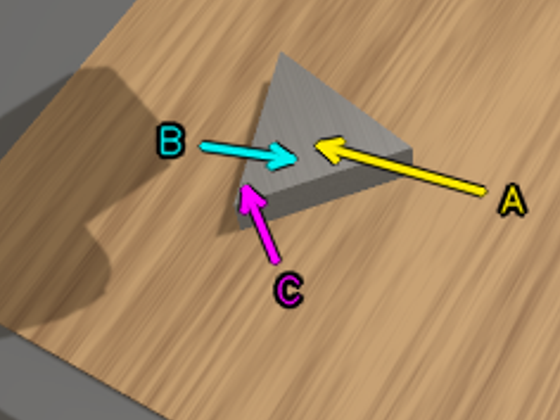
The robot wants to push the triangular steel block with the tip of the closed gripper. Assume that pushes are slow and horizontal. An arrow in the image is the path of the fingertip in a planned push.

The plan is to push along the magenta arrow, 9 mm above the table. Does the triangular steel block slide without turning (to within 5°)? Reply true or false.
false

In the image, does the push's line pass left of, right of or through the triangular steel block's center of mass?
Left of it

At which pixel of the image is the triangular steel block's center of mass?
[311, 146]

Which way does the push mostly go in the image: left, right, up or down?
up
